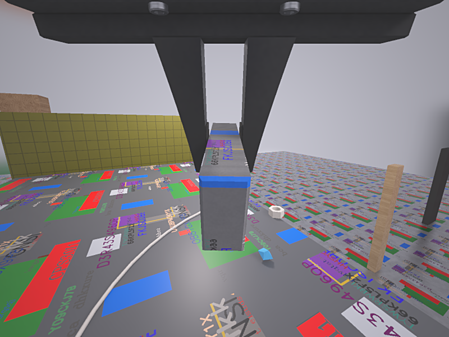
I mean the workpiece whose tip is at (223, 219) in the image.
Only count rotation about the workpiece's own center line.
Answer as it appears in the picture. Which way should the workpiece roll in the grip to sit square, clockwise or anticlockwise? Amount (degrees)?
anticlockwise, 1 degree

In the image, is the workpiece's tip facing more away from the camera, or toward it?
toward

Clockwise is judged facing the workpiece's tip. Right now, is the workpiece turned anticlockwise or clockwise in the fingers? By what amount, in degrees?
clockwise, 1 degree
